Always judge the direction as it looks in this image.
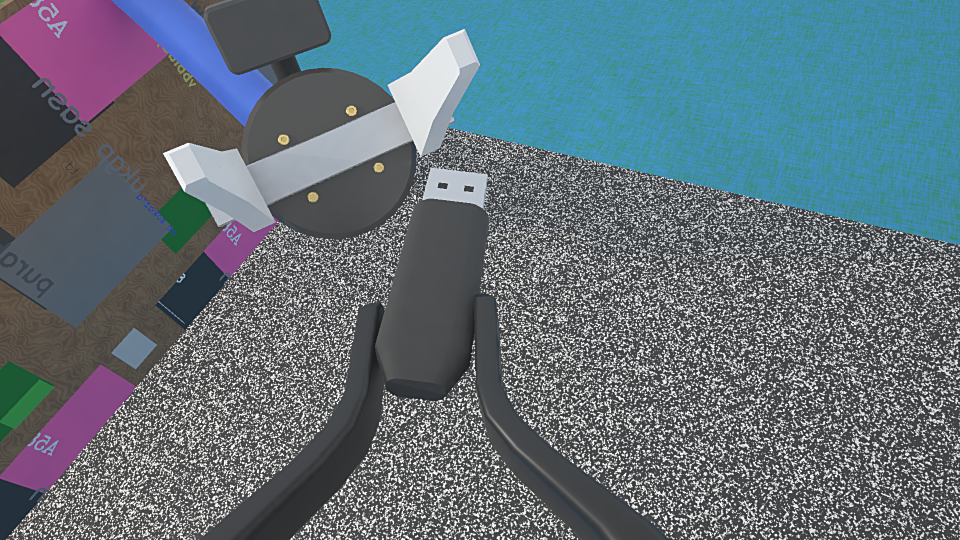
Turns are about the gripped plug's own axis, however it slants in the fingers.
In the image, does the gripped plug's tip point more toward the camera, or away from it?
Away

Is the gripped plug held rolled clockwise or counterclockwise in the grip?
Clockwise
